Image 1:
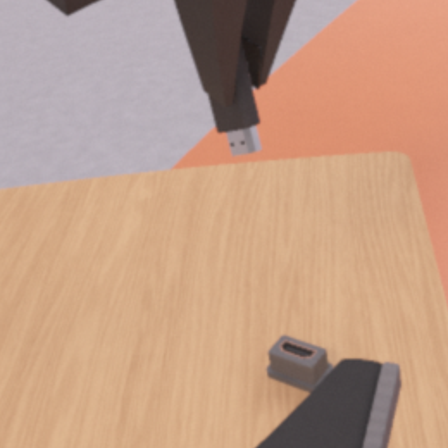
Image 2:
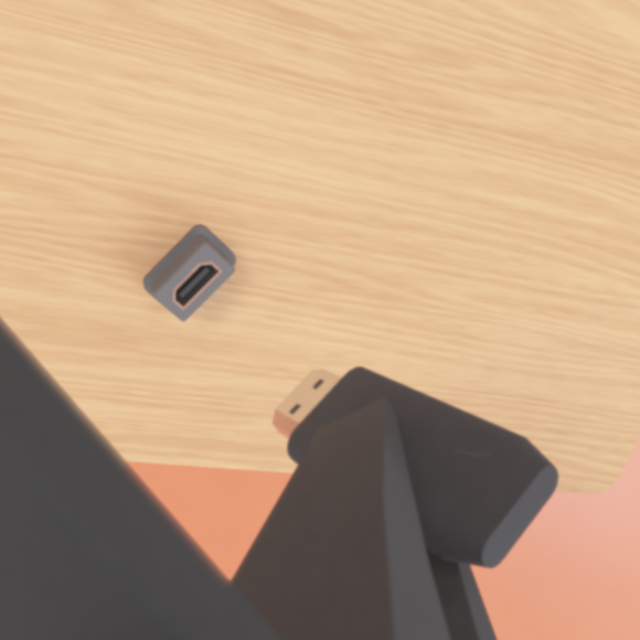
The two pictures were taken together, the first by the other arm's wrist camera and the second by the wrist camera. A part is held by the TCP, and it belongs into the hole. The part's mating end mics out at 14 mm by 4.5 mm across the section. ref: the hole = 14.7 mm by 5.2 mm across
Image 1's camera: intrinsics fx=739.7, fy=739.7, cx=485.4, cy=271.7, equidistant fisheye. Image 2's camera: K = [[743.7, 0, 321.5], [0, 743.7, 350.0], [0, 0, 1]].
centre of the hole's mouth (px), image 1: (296, 350)
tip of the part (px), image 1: (245, 153)
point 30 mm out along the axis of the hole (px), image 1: (288, 292)
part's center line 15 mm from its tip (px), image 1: (234, 112)
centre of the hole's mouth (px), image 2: (194, 283)
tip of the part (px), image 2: (298, 397)
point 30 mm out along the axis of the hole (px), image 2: (210, 322)
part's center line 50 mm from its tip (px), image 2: (519, 515)
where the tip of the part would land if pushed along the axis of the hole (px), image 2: (221, 255)
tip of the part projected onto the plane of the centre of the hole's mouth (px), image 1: (274, 342)
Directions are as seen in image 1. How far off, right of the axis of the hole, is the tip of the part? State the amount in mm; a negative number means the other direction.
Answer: -8.7
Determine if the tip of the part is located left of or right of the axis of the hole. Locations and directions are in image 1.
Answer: left
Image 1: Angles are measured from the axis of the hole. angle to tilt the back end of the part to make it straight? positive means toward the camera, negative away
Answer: +21°
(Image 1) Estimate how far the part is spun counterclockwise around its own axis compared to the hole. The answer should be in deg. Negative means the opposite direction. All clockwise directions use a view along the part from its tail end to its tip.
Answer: -11
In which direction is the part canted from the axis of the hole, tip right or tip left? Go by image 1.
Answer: right
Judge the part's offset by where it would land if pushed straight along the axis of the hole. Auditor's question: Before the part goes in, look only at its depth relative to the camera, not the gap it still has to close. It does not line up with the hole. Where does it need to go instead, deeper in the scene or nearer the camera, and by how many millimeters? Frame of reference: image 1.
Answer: Nearer the camera, 7.0 mm
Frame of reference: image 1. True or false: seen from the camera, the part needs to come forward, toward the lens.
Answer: True
